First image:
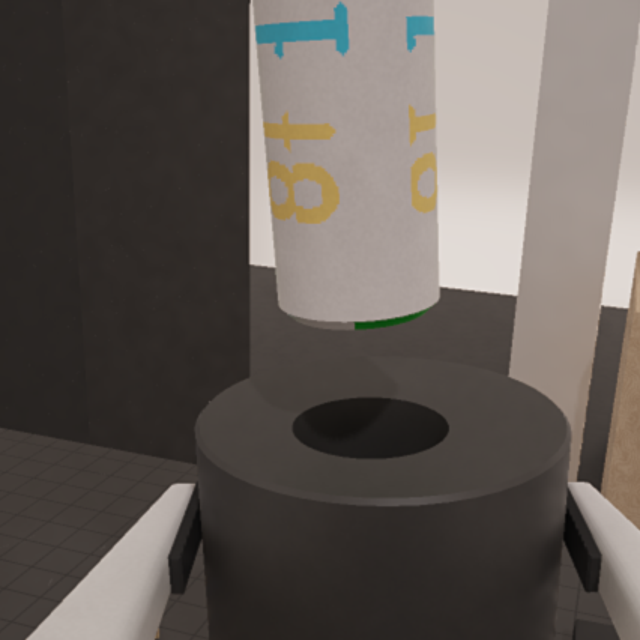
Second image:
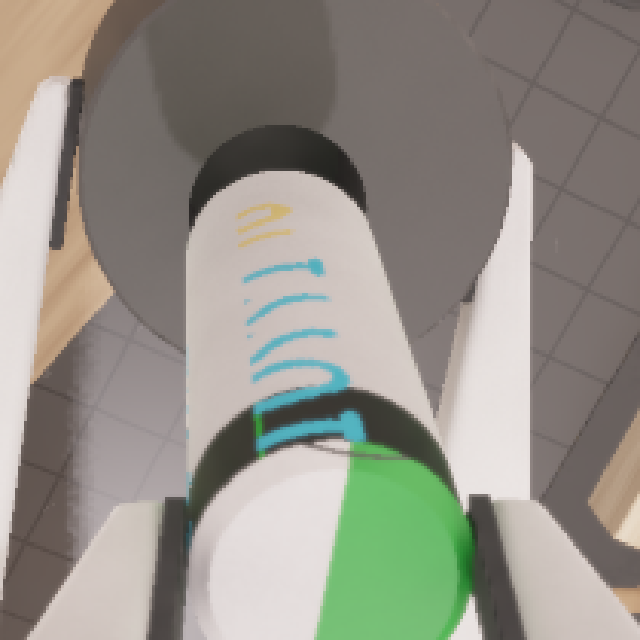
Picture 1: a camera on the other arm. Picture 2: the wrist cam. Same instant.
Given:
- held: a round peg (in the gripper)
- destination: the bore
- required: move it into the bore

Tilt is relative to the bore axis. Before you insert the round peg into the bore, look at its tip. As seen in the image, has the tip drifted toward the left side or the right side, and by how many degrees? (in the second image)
The right side, 3.1 degrees
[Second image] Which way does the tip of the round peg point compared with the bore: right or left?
Right
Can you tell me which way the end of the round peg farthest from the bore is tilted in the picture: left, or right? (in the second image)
Left
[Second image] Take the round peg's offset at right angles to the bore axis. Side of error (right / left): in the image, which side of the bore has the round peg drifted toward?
Left
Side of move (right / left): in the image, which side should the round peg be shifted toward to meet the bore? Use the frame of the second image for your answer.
Right
